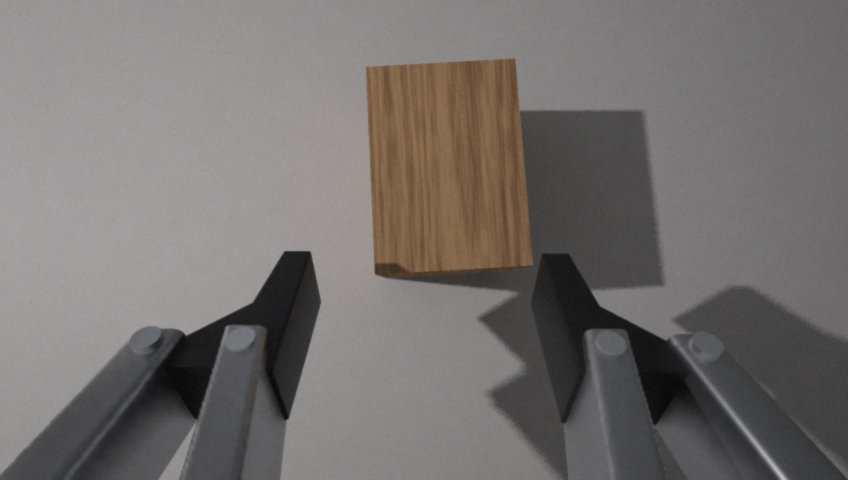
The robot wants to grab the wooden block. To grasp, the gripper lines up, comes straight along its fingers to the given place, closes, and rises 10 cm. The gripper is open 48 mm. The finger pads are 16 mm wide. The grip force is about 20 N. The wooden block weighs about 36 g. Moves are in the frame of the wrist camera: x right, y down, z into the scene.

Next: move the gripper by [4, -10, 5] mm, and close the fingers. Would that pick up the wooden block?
Yes
